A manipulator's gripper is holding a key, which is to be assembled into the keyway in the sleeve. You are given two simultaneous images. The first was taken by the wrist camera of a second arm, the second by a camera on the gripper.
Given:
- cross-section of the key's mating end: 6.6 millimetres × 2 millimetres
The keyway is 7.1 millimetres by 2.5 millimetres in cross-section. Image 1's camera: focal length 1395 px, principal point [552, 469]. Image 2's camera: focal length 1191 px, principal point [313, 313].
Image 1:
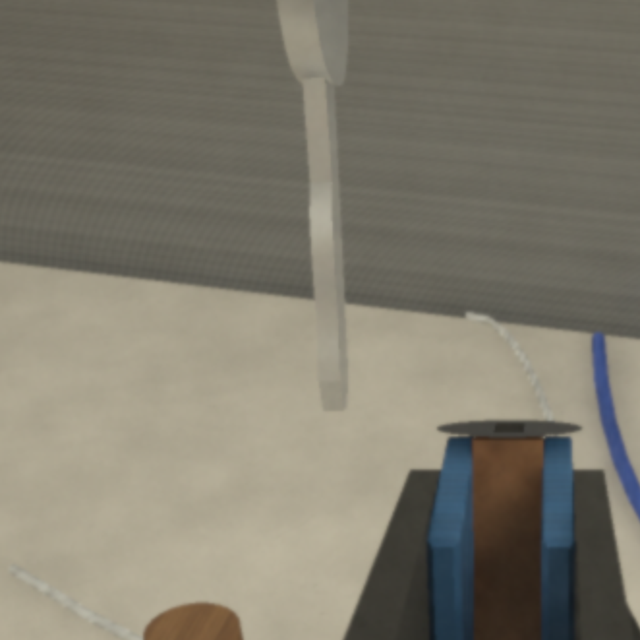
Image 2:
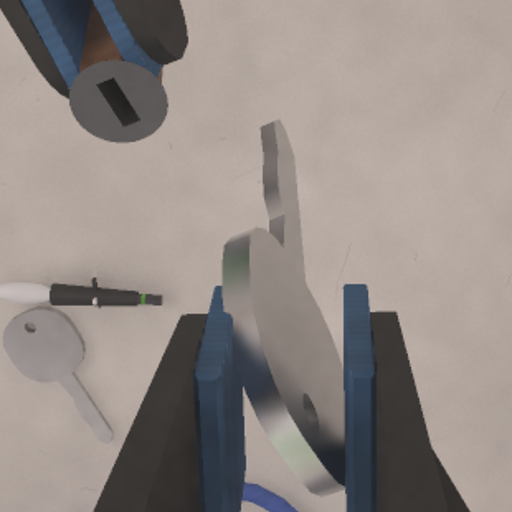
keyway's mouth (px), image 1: [509, 428]
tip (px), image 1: [335, 409]
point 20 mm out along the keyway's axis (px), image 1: [508, 191]
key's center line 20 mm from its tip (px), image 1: [324, 193]
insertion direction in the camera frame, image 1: [0.00, 0.99, 0.14]
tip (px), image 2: [275, 127]
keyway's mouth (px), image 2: [118, 102]
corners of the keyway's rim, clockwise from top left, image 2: [96, 84], [113, 77], [140, 120], [123, 126]
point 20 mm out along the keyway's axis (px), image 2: [106, 199]
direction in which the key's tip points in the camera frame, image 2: [-0.07, -0.68, 0.73]
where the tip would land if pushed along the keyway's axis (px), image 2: [275, 125]
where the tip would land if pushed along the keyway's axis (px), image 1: [335, 414]
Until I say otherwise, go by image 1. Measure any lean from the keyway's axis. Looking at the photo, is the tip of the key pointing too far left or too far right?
It's pointing too far right.
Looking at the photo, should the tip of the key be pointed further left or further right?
It should be pointed further left.
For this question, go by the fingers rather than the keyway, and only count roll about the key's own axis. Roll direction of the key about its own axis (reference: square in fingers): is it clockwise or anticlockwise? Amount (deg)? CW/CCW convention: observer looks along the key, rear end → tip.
23° anticlockwise
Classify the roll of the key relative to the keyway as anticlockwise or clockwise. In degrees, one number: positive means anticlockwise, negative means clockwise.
1
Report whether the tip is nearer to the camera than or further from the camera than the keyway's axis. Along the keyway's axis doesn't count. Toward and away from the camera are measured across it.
further
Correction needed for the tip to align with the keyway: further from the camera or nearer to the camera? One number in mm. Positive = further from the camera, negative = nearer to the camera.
-13.2
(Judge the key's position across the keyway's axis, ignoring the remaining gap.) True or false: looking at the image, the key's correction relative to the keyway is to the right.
True
